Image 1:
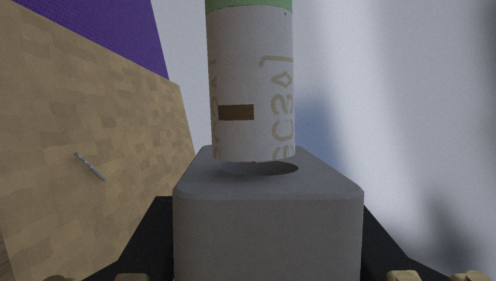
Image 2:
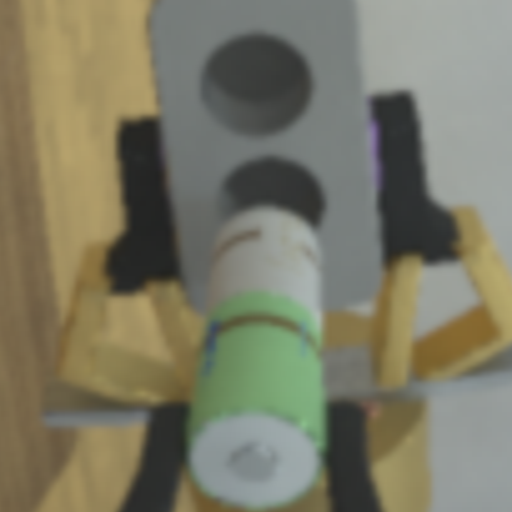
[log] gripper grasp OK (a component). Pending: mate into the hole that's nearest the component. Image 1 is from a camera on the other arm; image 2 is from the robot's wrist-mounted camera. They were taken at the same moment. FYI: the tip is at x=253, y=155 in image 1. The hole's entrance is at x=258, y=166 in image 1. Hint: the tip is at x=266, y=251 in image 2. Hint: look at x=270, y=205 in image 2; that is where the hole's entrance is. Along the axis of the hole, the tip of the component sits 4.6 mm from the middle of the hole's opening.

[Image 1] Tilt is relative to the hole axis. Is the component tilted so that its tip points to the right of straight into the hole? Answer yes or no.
yes
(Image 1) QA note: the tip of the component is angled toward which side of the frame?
Right
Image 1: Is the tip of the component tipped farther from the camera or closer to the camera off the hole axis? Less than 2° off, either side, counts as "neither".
neither
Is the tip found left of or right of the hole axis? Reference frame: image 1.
left
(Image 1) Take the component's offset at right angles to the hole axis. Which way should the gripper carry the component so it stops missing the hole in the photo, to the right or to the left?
It should carry it to the right.
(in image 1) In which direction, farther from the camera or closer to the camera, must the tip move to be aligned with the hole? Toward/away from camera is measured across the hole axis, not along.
farther
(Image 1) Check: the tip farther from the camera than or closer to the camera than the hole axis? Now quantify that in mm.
9 mm closer
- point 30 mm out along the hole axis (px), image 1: x=259, y=58
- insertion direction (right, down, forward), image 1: [-0.01, 0.99, 0.12]
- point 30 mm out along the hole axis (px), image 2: x=274, y=275
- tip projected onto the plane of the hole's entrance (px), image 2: x=265, y=241
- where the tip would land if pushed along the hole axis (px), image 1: x=253, y=173
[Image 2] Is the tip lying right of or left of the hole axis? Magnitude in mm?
1 mm left
